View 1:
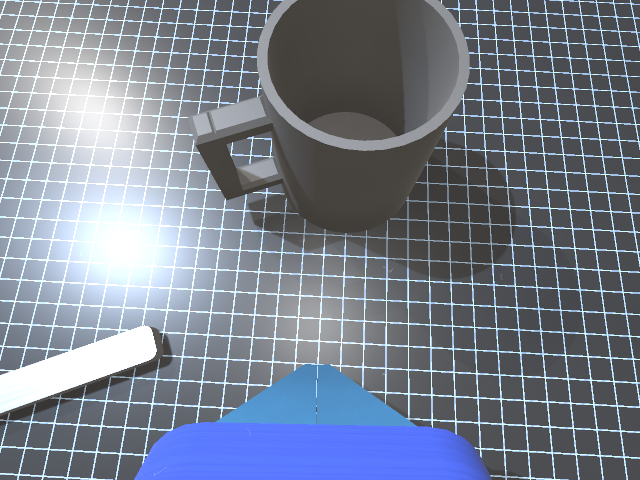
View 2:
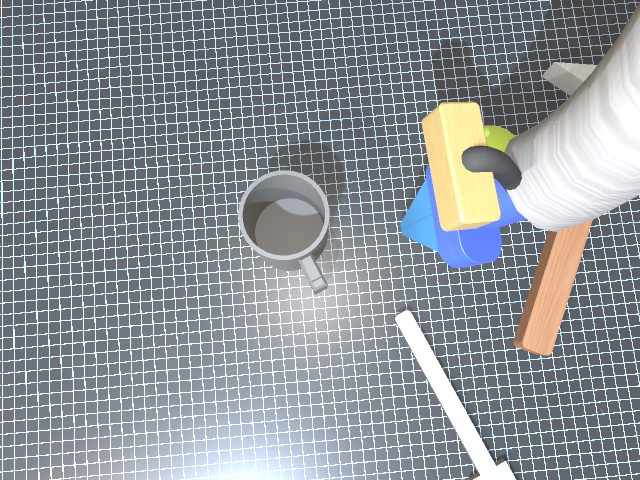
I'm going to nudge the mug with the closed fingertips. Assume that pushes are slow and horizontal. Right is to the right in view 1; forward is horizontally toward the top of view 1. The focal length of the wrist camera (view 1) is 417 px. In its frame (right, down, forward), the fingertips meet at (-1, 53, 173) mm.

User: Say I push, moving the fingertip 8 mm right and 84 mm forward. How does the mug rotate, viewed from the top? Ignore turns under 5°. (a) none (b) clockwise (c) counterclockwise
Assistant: a
